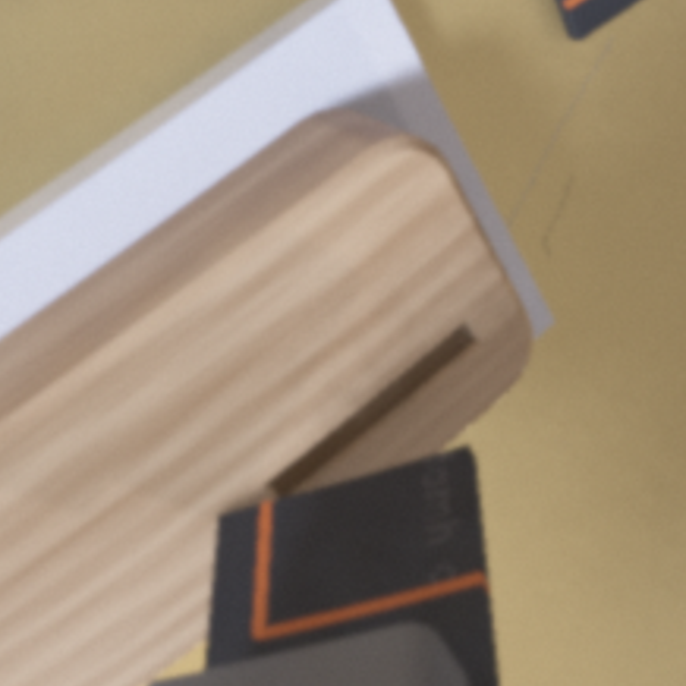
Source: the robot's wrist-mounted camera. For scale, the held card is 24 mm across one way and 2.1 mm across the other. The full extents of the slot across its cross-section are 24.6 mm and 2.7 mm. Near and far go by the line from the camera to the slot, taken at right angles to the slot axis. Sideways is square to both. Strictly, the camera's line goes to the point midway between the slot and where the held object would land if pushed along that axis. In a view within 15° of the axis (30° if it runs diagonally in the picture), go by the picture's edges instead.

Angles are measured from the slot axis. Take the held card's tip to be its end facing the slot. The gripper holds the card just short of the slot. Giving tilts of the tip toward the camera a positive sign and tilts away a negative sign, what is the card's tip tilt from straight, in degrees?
-6°

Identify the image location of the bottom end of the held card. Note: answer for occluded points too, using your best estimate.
(344, 487)

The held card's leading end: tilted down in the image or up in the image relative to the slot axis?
up

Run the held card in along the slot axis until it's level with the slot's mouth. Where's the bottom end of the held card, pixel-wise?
(309, 457)

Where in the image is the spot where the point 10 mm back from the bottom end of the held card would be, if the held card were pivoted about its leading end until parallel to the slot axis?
(403, 535)

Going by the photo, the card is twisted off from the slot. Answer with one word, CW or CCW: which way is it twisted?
CW

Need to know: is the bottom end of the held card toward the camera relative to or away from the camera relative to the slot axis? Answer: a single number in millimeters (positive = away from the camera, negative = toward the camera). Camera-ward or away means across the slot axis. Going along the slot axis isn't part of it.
-2.8

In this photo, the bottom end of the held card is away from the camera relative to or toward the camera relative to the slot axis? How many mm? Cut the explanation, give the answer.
2.8 mm toward

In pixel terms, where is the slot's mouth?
(377, 412)

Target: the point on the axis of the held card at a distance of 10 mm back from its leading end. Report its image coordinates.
(345, 571)

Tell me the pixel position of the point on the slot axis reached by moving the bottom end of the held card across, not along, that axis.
(415, 439)

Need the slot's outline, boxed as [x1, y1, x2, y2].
[269, 322, 479, 503]
